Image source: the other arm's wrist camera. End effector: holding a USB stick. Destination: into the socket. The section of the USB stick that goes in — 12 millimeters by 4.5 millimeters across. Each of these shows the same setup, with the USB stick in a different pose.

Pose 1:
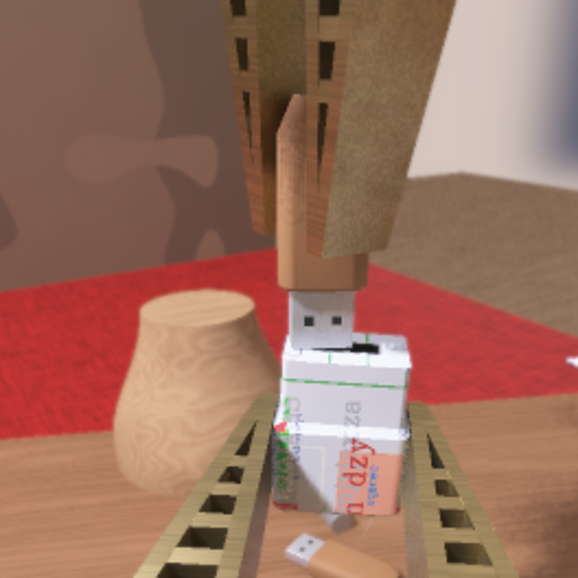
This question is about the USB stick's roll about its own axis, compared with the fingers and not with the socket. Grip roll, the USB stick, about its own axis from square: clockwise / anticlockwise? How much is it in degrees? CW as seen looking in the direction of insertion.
29 deg clockwise
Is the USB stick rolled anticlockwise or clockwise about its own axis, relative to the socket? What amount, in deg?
11 deg anticlockwise
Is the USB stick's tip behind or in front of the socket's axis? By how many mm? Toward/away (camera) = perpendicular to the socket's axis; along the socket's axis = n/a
0 mm
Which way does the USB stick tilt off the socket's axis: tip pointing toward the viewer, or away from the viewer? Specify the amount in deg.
1 deg toward
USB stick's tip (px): (320, 345)
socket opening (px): (347, 347)
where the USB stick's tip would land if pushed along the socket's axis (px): (320, 346)
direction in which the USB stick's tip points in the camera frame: [-0.05, 0.90, 0.44]

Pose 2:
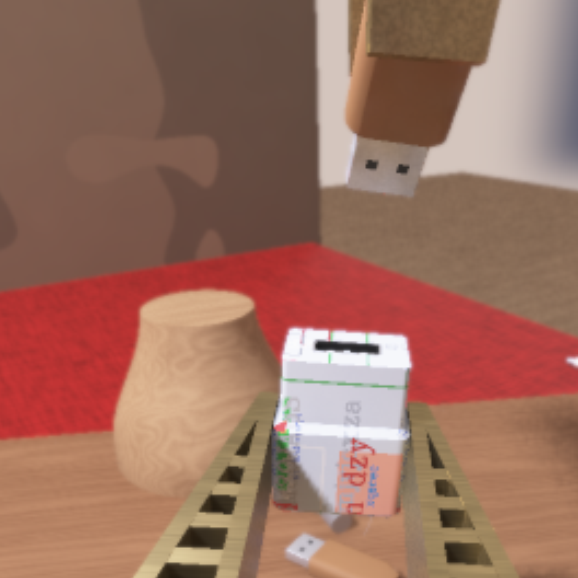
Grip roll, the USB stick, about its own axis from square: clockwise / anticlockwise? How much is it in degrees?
2 deg anticlockwise
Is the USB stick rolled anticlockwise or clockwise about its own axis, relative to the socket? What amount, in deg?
5 deg anticlockwise
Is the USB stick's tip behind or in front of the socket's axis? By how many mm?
1 mm behind
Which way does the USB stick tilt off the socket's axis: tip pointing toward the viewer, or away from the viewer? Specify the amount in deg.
32 deg away
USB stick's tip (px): (379, 184)
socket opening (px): (347, 347)
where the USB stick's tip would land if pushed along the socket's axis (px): (365, 347)
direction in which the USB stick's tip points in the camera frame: [-0.17, 0.50, 0.85]

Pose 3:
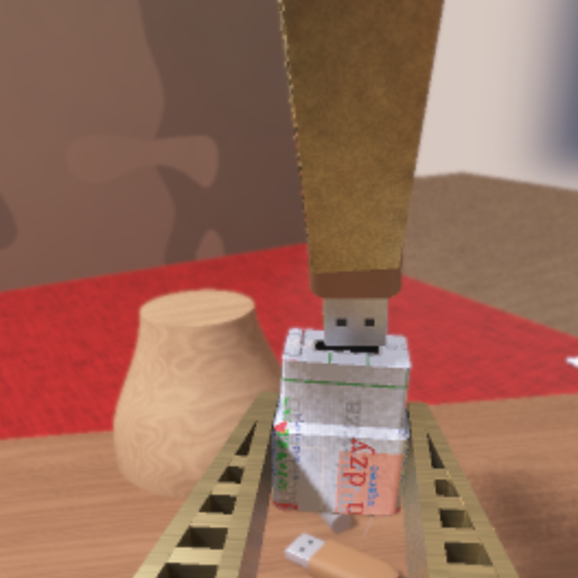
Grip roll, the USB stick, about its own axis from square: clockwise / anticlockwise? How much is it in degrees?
7 deg clockwise
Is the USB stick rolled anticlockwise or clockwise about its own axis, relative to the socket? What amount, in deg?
1 deg anticlockwise
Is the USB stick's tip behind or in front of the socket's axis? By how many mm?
0 mm
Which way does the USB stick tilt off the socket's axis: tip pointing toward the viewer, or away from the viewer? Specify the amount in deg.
14 deg away
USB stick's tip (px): (355, 339)
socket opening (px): (347, 347)
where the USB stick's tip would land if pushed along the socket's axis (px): (354, 347)
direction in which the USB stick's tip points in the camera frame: [0.00, 0.75, 0.66]
